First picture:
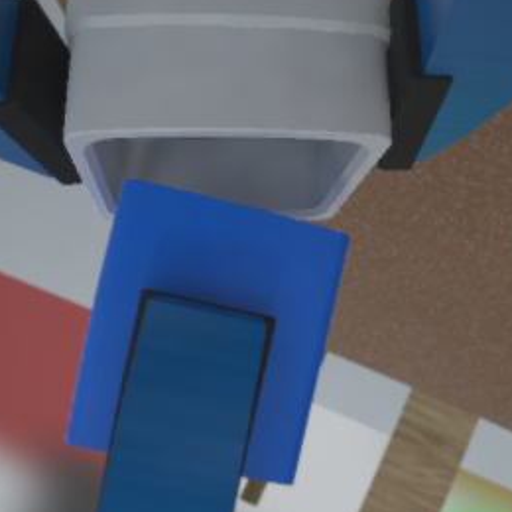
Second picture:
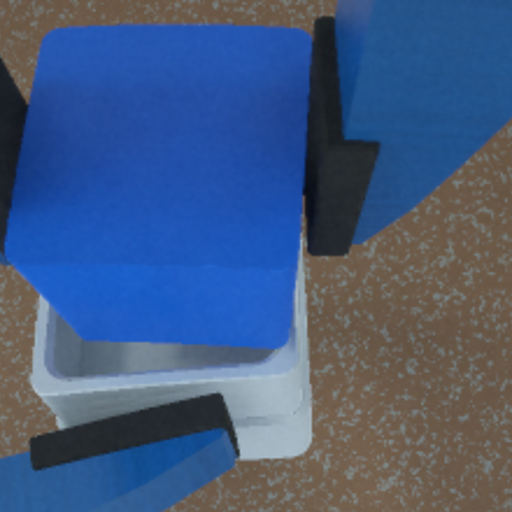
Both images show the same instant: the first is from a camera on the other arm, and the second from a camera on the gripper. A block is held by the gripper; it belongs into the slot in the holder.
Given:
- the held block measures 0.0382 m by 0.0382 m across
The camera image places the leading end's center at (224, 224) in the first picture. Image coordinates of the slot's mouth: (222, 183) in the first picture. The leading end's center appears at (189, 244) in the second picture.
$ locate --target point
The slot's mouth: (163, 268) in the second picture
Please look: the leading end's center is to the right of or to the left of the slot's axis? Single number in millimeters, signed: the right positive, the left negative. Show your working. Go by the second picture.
Leading end at (189, 244), slot at (163, 268)
Gap along the axis ≈ 6.0 mm
Pushed straight in, it lands at (194, 262)
Its miss has a component of 32.2 px to the right
Scale that way ≈ 5.31 px/mm
Offset = 32.2 / 5.31 = 6.1 mm
So: 6.1
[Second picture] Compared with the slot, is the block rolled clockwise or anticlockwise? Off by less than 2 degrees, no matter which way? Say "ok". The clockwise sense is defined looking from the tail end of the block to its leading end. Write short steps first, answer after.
Across its leading end, its midline runs from (87, 243) to (294, 249)
Matched to the slot, that would run from (86, 252) to (295, 240)
So it's rolled about 6° clockwise
So: Clockwise
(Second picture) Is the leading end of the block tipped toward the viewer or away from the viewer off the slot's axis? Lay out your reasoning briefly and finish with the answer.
Leading end at (189, 244)
30 mm back along its center line: (171, 173)
If it were straight, that would be at (157, 137)
The difference has a component of 34.6 px toward the viewer
At about 4.74 px/mm, that's 34.6 / 4.74 = 7.3 mm
Its tail end leans asin(7.3 / 30) = 14° that way, so its leading end points away from the viewer
So: Away
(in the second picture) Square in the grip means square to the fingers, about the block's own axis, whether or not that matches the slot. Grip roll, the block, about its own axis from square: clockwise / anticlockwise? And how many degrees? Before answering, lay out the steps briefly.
Across its leading end, its midline runs from (87, 243) to (294, 249)
Square in the fingers, that would run from (86, 252) to (295, 240)
So it's rolled about 6° clockwise
So: Clockwise, 6 degrees
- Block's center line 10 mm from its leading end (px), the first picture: (212, 275)
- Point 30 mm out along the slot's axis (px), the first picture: (223, 349)
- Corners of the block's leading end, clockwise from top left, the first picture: (123, 176), (354, 235), (297, 260), (125, 218)
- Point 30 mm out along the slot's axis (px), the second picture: (126, 170)
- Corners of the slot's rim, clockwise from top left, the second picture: (66, 197), (270, 174), (277, 358), (49, 377)
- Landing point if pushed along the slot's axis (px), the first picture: (224, 193)
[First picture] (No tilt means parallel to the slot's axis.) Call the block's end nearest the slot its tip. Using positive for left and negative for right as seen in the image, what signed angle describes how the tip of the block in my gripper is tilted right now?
-14°
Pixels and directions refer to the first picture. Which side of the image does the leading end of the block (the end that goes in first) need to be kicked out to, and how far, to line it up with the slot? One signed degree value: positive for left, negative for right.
14°
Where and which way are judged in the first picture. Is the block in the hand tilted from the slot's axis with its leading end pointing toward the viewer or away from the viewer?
Toward
